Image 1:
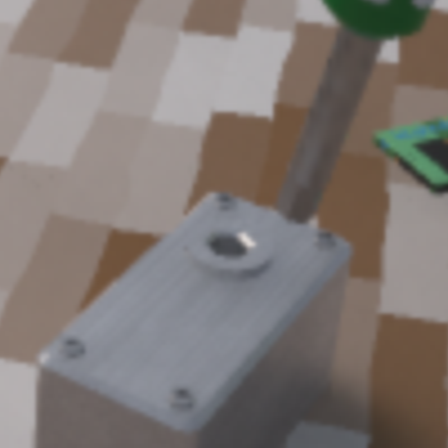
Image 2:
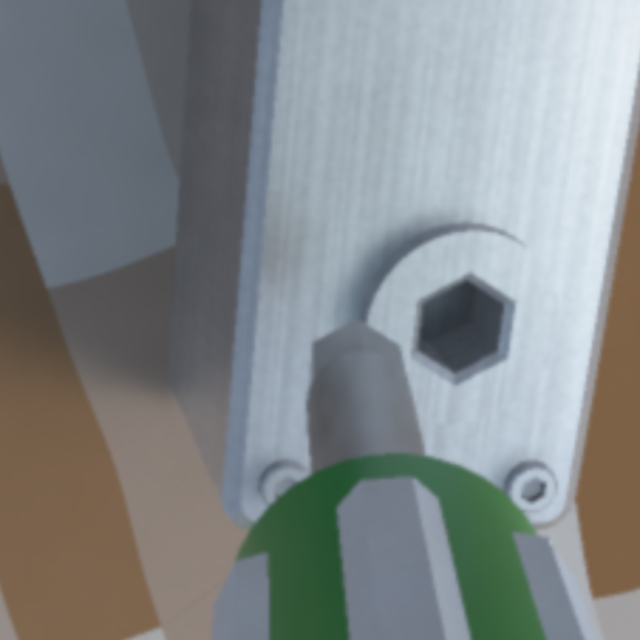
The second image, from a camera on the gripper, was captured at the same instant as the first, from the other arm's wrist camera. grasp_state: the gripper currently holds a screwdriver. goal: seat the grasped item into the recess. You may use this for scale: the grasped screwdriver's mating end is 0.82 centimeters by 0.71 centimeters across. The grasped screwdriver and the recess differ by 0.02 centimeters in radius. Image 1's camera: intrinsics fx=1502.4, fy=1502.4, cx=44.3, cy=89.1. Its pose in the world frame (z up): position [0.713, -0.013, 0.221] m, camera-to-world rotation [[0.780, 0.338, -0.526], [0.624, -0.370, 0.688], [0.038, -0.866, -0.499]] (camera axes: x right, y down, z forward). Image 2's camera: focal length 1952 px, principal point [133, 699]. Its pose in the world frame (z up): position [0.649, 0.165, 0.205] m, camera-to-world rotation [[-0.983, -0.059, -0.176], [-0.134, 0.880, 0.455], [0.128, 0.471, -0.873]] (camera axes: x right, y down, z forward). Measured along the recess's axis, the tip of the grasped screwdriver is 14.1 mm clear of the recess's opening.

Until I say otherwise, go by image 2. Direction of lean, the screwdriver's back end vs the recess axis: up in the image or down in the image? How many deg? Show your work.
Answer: Tip at [353, 366]
50 mm back along its center line: [389, 607]
If it were straight, that would be at [543, 634]
The difference has a component of 29.8 px up in the image
At about 15.14 px/mm, that's 29.8 / 15.14 = 2.0 mm
Its back end leans asin(2.0 / 50) = 2° that way, so its tip points down in the image
Final answer: 2 degrees up

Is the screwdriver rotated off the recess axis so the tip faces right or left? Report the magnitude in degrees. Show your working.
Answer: Tip at [353, 366]
50 mm back along its center line: [389, 607]
If it were straight, that would be at [543, 634]
The difference has a component of 153.1 px left
At about 16.33 px/mm, that's 153.1 / 16.33 = 9.4 mm
Its back end leans asin(9.4 / 50) = 11° that way, so its tip points right
Final answer: 11 degrees right

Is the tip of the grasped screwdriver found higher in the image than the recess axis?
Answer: yes

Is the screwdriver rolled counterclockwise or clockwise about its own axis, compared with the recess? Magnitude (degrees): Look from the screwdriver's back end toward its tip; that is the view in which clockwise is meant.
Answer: 2 degrees counterclockwise

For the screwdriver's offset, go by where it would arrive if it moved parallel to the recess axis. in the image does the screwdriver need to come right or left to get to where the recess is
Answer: right

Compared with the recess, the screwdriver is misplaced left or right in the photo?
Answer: Left
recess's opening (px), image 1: [229, 243]
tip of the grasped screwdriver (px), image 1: [294, 212]
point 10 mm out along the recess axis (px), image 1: [233, 203]
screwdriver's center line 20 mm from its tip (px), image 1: [323, 134]
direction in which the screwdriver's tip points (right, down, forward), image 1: [-0.18, 0.78, 0.60]
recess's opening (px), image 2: [463, 330]
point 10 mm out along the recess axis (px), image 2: [495, 365]
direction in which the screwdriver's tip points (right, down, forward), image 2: [0.06, -0.44, 0.90]
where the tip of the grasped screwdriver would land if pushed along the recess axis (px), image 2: [317, 315]
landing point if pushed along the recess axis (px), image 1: [285, 270]

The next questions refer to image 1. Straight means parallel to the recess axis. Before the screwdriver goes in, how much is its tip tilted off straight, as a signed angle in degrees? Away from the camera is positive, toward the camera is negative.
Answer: +6°

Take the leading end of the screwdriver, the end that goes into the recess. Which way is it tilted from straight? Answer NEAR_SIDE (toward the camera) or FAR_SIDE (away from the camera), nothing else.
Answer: FAR_SIDE
